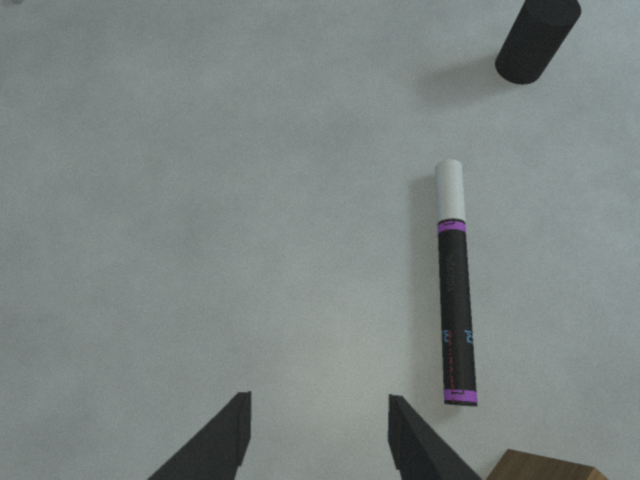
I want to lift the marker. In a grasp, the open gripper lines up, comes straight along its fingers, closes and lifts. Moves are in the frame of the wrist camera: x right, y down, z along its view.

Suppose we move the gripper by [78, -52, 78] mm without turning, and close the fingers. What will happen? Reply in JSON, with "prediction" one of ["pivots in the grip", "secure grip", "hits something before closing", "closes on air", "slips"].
{"prediction": "secure grip"}

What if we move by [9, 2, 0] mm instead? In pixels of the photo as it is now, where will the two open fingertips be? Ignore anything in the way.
[274, 418] and [411, 421]

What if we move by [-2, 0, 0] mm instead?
[244, 414] and [381, 417]

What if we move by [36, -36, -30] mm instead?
[355, 338] and [525, 342]

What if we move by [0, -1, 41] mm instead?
[265, 374] and [373, 376]
